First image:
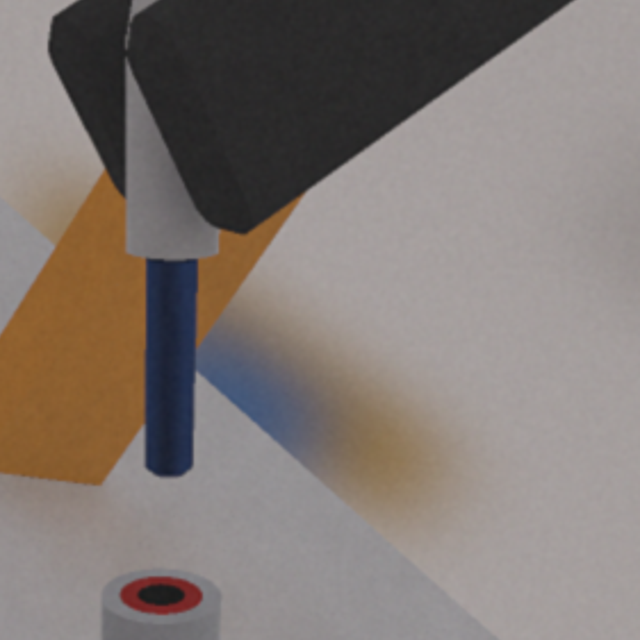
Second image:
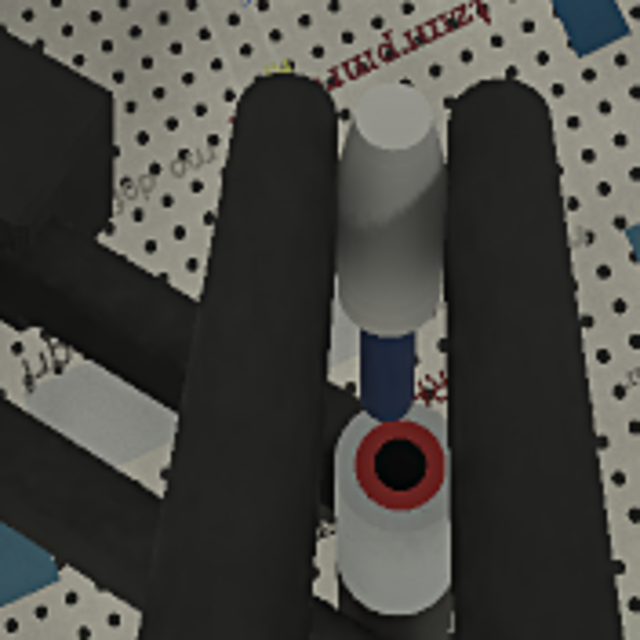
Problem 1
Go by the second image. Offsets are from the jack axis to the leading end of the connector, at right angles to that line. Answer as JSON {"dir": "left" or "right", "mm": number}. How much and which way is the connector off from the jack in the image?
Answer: {"dir": "left", "mm": 1.2}
